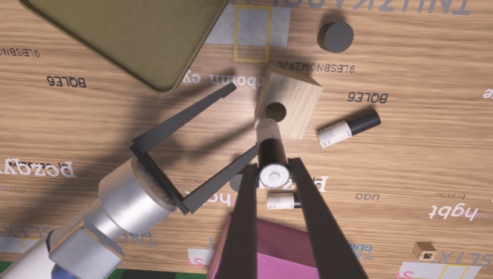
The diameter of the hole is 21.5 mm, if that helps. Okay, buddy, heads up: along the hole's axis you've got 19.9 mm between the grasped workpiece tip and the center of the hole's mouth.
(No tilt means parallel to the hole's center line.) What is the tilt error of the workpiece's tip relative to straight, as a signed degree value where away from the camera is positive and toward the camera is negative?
-5°
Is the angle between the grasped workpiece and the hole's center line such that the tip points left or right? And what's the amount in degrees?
left, 1°
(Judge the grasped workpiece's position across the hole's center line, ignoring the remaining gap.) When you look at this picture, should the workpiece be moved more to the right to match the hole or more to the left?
right
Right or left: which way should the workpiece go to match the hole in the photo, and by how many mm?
Right, 10.2 mm
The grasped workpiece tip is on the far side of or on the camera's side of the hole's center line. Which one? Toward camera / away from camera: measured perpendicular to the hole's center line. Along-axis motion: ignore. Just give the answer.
far side
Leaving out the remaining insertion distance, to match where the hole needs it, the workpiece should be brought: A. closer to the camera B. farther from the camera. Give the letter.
A
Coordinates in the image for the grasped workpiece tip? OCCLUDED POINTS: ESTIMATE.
(267, 128)
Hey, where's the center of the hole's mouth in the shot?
(275, 112)
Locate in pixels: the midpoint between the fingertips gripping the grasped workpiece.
(272, 165)
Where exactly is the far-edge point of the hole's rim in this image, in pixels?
(277, 122)
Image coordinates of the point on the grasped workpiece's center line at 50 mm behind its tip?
(272, 159)
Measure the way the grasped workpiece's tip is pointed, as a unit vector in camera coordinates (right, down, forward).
[0.01, -0.50, 0.87]
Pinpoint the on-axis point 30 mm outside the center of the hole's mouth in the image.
(278, 123)
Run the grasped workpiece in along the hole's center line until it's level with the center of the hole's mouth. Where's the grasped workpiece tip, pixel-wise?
(266, 121)
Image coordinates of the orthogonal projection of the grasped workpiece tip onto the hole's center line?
(277, 119)
